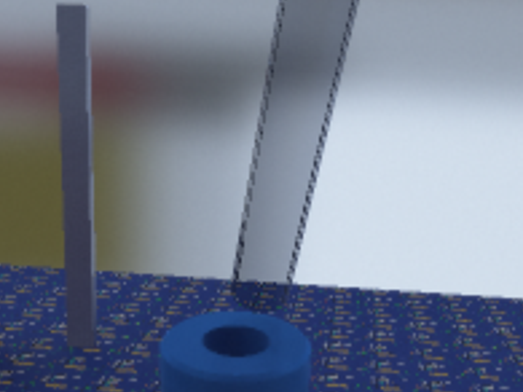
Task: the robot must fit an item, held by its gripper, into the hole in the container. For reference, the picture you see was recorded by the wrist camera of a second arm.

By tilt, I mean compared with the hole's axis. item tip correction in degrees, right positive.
7

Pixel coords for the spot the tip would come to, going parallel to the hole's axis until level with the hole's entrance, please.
(258, 326)

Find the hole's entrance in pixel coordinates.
(236, 340)

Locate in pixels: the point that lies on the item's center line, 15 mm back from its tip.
(293, 124)

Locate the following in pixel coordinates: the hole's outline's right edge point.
(270, 341)

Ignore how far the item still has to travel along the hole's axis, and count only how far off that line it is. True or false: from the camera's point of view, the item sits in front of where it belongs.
False

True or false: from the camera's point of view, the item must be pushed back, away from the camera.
False

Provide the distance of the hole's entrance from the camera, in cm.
6.2 cm

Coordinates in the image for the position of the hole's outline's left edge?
(202, 339)

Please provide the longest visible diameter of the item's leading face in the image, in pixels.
59 px

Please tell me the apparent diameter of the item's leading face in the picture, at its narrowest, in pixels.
39 px

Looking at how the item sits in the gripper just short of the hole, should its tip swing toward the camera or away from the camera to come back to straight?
Its tip should swing 19° toward the camera.

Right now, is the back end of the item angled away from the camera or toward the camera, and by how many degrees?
Toward the camera, 19 degrees

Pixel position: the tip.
(259, 292)
